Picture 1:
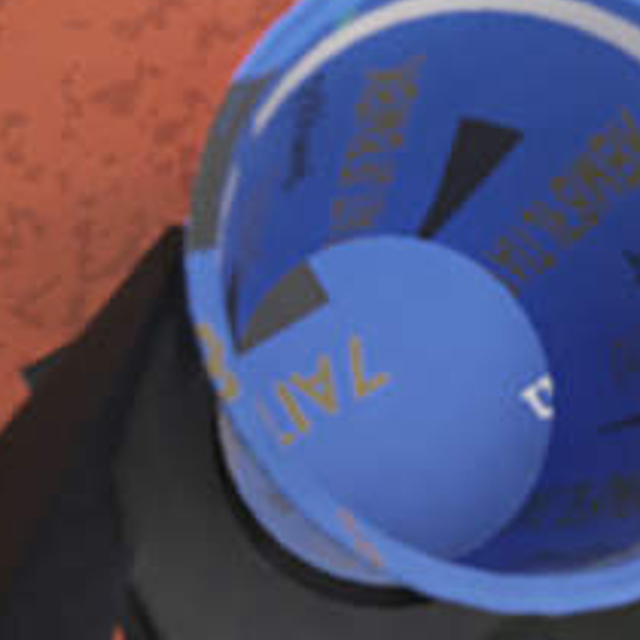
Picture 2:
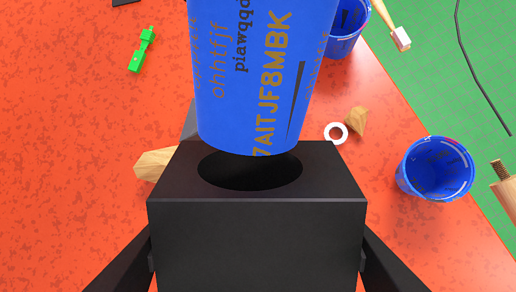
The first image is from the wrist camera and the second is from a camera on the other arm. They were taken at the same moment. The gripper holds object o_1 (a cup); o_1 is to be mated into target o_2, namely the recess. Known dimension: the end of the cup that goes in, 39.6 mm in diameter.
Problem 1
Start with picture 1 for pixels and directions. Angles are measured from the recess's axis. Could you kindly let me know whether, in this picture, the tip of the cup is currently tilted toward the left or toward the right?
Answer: The tip is tilted toward the left.
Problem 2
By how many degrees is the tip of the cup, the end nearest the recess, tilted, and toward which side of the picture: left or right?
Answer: 7° to the left
